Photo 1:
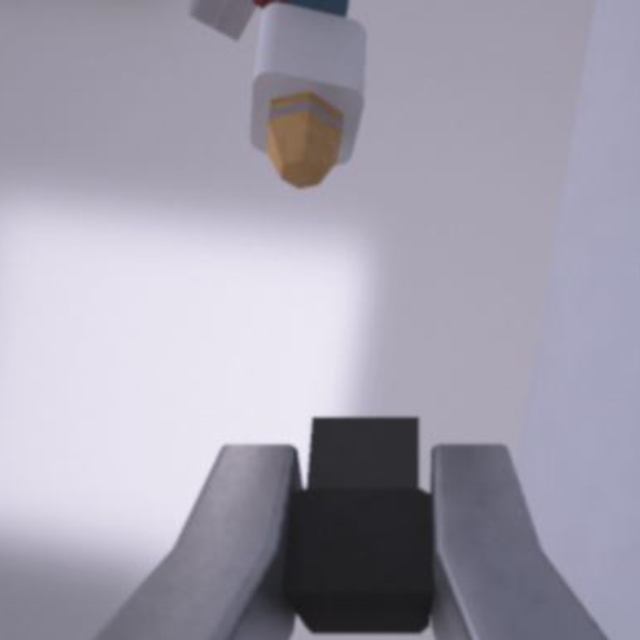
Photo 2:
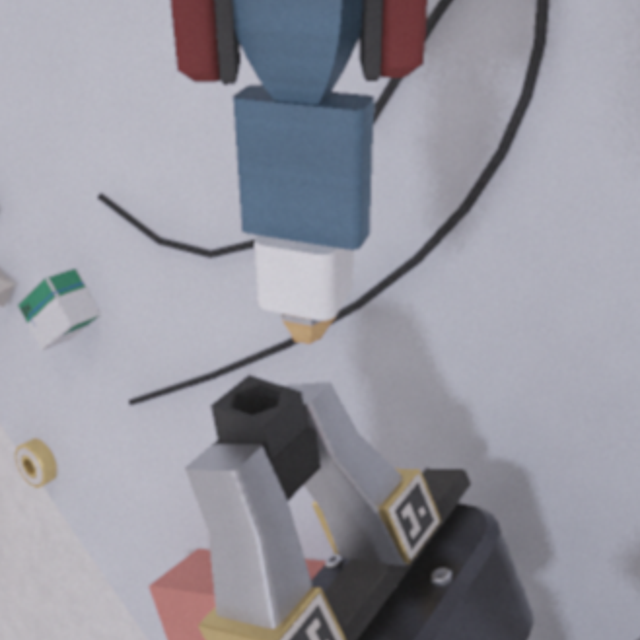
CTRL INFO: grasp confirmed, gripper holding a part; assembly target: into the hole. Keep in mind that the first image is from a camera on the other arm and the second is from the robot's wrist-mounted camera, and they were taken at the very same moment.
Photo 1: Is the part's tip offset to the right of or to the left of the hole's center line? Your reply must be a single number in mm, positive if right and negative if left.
-11.4

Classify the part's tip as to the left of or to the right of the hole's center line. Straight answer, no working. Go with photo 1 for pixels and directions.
Left

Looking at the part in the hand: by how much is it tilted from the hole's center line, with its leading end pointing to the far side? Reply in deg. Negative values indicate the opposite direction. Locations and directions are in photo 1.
6

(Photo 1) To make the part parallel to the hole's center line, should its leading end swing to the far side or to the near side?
Near side

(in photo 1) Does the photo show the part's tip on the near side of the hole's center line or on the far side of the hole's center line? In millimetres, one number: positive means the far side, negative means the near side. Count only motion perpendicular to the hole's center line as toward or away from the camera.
-22.2

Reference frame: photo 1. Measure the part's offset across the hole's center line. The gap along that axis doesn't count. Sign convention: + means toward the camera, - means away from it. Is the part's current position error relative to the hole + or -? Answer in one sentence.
The error is +.

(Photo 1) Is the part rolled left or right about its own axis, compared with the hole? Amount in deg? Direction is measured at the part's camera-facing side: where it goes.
Right, 14°
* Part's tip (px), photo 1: (301, 175)
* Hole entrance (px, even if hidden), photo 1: (368, 443)
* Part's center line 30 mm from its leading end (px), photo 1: (314, 14)
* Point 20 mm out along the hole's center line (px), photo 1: (372, 325)
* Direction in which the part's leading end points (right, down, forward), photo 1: [0.00, 0.92, -0.40]
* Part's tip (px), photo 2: (307, 336)
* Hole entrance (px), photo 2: (256, 398)
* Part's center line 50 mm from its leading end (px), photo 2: (302, 61)
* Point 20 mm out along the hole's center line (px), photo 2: (243, 321)
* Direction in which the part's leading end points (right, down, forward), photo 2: [0.03, 0.84, 0.54]
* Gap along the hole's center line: 26.9 mm
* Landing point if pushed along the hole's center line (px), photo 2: (321, 450)
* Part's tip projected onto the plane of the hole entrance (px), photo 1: (281, 348)

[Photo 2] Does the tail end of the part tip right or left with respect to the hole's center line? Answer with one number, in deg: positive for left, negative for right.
-5

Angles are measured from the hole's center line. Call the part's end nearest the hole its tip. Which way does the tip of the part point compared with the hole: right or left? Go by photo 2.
Left
